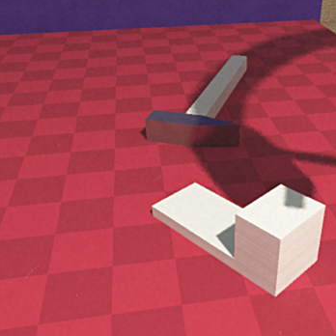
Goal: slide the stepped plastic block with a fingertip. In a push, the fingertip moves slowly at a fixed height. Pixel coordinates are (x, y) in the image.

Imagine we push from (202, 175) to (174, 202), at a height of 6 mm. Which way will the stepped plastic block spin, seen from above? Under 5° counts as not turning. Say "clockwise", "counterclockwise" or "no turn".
counterclockwise
